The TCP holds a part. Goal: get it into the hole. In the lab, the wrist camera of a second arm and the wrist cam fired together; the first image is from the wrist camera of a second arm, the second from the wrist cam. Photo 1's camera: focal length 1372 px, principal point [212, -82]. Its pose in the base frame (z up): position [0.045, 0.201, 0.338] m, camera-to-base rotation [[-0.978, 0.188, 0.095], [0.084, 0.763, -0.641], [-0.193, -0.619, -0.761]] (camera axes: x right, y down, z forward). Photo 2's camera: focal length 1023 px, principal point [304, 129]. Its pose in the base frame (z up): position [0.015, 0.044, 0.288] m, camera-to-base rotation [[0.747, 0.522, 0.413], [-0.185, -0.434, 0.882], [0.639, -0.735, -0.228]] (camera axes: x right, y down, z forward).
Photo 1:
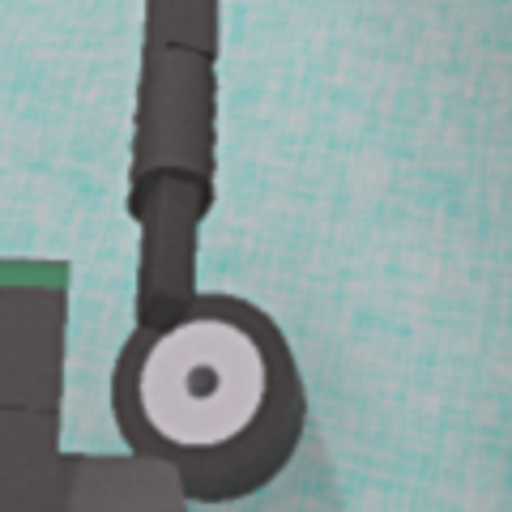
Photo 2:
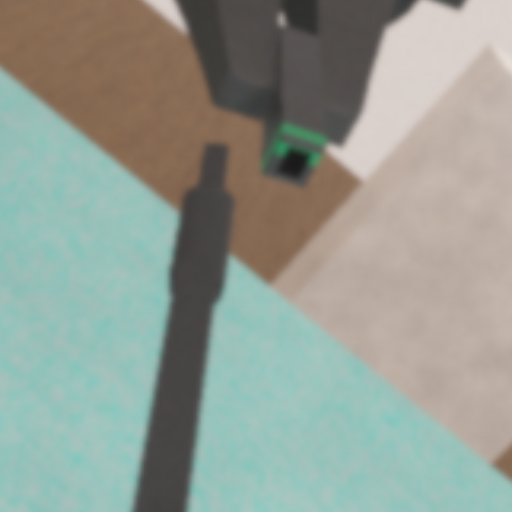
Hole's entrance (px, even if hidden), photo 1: [22, 289]
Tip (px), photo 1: [164, 314]
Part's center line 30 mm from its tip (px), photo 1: [180, 31]
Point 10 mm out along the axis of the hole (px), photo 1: [32, 180]
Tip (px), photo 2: [216, 155]
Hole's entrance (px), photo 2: [293, 163]
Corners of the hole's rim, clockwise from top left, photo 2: [288, 145], [313, 153], [299, 180], [274, 172]
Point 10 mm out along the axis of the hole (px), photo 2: [295, 214]
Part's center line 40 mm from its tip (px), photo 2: [178, 402]
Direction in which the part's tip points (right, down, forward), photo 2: [0.02, -0.58, 0.82]
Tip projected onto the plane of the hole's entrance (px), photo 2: [216, 154]
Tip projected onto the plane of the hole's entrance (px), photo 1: [164, 317]
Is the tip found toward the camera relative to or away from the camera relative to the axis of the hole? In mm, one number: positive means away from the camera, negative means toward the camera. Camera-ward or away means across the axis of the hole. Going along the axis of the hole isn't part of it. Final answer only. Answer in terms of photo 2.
-1.3
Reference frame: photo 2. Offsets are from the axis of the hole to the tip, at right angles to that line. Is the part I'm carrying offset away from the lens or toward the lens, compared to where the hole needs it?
It's offset toward the lens.
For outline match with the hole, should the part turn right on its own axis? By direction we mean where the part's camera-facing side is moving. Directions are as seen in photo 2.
Yes
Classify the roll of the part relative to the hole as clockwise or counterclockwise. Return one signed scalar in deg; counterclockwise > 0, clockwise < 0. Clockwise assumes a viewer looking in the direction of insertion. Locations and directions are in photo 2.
16.3
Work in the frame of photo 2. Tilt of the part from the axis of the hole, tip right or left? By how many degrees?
Right, 2.9 degrees
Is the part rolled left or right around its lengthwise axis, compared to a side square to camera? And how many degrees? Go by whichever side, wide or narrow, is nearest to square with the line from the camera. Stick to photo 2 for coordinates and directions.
Unclear from this view: probably between 27.0 degrees left and 2.0 degrees right. A closer look or another angle would help.
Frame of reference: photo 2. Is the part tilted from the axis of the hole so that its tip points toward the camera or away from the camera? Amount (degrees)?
Away, 1.2 degrees
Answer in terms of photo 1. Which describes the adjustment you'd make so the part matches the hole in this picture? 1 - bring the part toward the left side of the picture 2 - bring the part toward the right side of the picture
1
